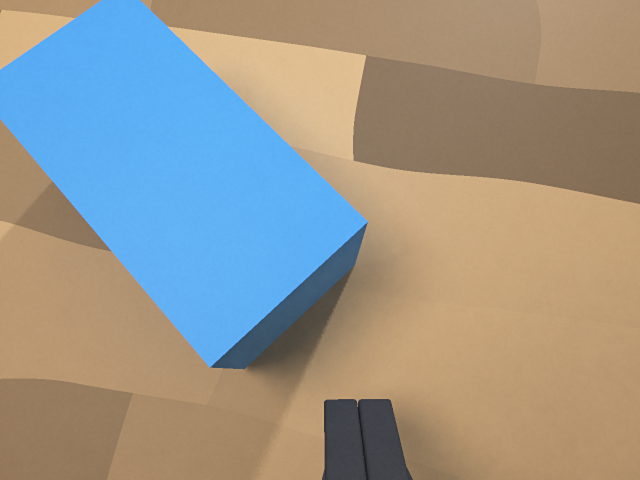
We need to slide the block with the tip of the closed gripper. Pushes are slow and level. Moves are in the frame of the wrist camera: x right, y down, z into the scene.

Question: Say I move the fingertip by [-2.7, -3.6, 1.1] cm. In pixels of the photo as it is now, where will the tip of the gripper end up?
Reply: [269, 283]

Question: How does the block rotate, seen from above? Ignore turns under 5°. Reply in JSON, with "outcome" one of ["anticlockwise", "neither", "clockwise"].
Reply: {"outcome": "neither"}
